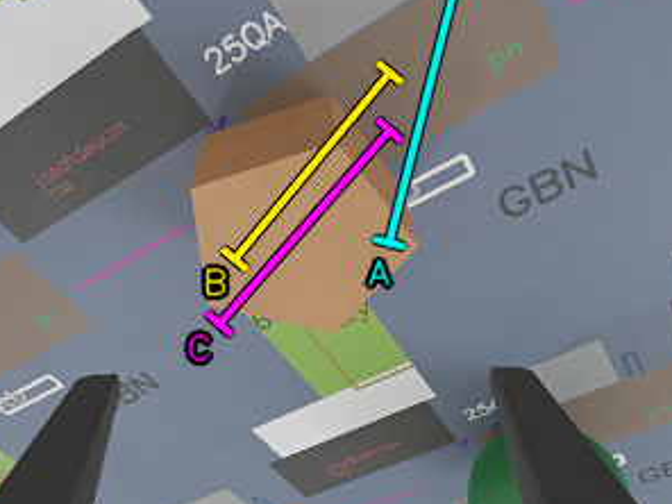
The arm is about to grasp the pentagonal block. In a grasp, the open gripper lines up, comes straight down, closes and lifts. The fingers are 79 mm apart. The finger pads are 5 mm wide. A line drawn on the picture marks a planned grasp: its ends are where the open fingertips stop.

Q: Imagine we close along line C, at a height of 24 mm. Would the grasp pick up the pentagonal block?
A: Yes.
